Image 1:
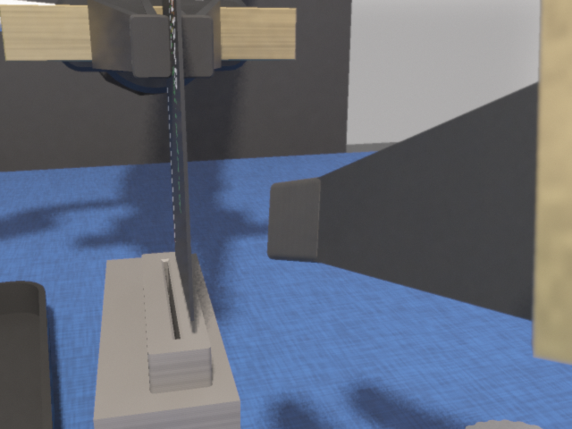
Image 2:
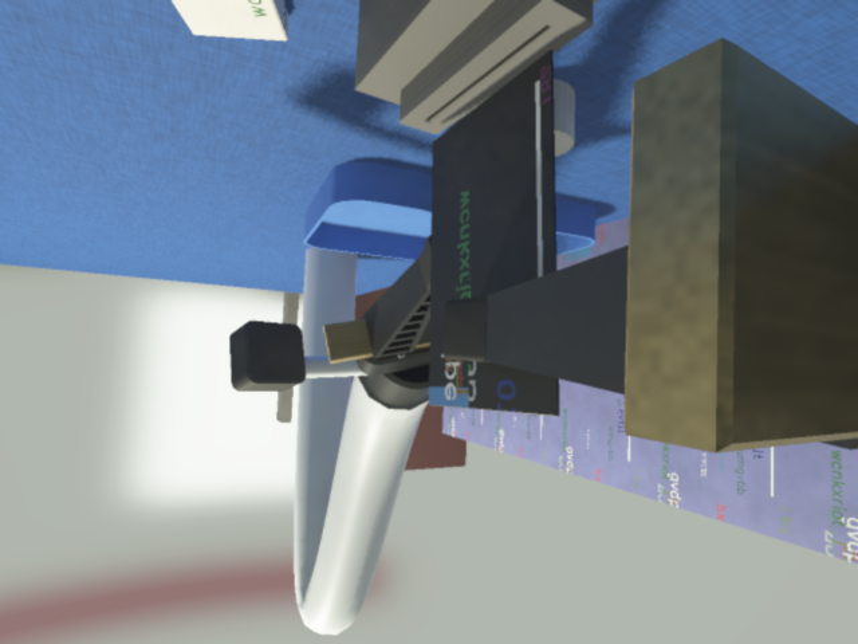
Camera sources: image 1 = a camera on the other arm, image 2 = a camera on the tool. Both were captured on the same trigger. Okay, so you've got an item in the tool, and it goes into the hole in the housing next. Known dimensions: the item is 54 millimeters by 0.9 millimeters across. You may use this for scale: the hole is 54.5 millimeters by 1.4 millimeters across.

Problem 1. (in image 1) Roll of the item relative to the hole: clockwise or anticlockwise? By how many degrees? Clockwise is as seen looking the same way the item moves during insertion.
0 deg
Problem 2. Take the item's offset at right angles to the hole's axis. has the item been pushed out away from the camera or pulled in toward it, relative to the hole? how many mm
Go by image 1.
pulled in toward the camera, 2 mm
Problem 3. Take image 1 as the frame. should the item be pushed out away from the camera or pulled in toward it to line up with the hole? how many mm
pushed out away from the camera, 2 mm
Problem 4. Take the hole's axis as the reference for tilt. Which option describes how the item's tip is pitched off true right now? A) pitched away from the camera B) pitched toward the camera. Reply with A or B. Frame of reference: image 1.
B
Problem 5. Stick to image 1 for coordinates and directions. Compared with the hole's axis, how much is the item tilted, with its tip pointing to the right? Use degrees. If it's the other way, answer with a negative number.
0
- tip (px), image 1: (183, 283)
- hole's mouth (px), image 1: (170, 293)
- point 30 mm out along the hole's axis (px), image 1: (165, 193)
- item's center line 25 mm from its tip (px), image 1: (179, 198)
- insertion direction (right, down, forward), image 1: [-0.01, 0.96, 0.30]
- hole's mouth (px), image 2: (478, 82)
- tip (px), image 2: (482, 103)
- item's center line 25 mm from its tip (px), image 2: (482, 187)
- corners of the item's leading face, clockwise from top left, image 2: (434, 139), (546, 51), (548, 53), (436, 140)
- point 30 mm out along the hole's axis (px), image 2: (474, 188)
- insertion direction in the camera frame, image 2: [0.04, -1.00, 0.07]
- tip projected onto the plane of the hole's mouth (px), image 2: (483, 90)
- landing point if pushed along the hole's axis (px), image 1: (183, 295)
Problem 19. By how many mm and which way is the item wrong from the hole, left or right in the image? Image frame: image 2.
1 mm right
